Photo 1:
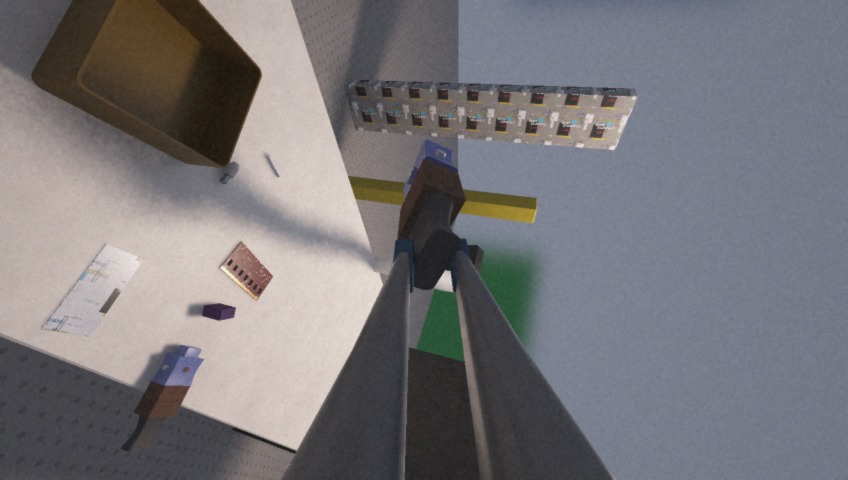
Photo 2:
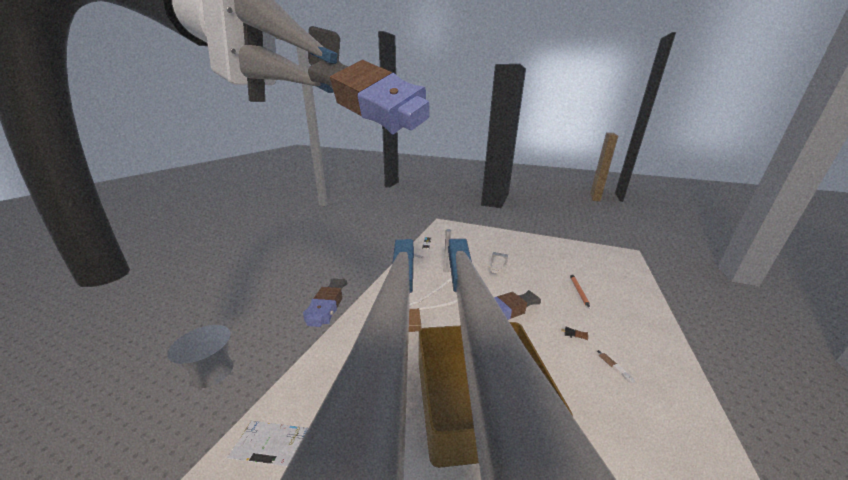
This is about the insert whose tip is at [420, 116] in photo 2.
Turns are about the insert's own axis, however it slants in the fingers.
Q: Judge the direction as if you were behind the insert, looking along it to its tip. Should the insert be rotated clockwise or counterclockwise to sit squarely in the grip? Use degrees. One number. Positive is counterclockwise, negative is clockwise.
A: +24.5
